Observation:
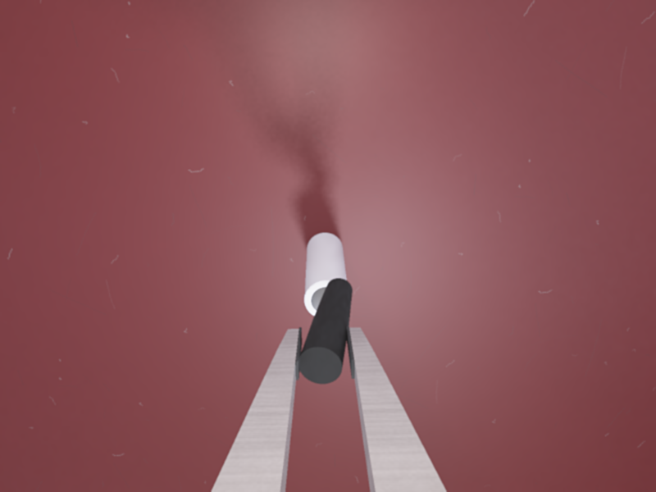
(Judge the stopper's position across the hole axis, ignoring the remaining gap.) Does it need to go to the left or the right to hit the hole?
left
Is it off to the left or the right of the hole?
right
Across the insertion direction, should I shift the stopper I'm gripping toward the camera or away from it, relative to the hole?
I should shift it away from the camera.
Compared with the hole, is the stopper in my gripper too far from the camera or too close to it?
It's too close to the camera.
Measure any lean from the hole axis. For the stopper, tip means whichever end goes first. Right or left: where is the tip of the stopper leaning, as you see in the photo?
right
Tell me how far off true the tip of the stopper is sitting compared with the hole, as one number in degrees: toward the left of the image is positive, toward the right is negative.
-9°
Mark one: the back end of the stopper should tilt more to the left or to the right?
right
